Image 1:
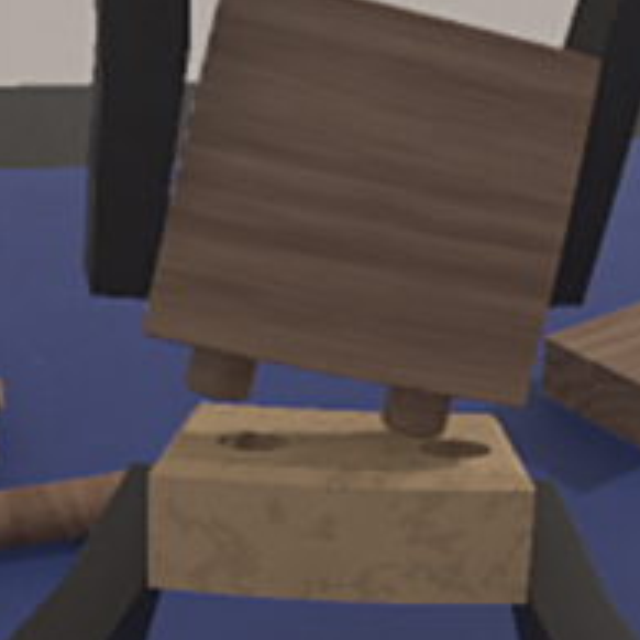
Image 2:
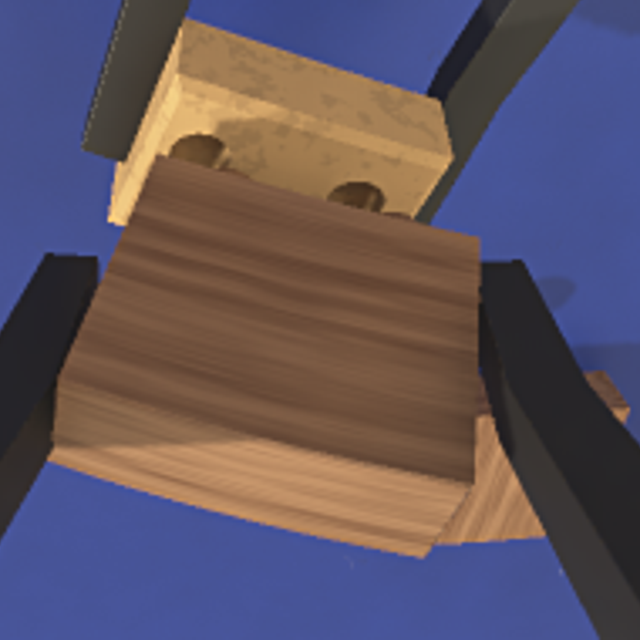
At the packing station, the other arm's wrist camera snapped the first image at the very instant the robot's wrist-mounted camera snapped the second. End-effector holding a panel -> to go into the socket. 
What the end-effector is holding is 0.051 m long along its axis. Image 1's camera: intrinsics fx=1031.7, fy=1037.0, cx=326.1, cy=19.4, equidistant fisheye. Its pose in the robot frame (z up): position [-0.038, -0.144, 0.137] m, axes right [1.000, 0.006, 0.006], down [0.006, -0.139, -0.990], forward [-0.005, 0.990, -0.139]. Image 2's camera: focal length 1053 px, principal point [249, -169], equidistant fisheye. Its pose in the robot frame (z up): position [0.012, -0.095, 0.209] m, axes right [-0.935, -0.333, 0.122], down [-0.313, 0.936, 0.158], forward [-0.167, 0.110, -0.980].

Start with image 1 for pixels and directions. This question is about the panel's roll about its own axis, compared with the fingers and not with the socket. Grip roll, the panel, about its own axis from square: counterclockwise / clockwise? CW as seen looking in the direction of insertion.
Clockwise
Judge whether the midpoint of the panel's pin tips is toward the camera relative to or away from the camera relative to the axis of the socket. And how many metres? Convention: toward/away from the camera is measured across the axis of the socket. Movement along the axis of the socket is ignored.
Away, 0.0001 m
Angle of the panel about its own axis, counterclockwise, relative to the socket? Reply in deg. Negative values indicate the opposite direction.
10
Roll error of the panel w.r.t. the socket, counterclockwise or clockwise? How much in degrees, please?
Counterclockwise, 10°
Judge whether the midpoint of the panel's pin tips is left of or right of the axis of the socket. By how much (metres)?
Left, 0.0052 m
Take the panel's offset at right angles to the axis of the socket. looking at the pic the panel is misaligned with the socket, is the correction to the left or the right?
to the right
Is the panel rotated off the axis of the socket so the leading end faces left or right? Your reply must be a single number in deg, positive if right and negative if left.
-11
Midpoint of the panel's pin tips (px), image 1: [315, 412]
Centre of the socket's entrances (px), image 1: [354, 446]
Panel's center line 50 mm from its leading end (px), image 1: [404, 29]
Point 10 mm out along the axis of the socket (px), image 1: [358, 370]
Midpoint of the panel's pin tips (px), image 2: [311, 209]
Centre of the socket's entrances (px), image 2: [279, 181]
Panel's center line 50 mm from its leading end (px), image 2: [252, 473]
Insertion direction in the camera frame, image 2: [0.01, -0.40, 0.92]
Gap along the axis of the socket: 0.0043 m
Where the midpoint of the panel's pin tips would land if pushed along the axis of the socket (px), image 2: [310, 190]
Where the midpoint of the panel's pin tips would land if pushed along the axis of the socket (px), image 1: [313, 444]
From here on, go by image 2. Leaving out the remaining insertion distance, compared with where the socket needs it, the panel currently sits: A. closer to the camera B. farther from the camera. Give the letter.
B
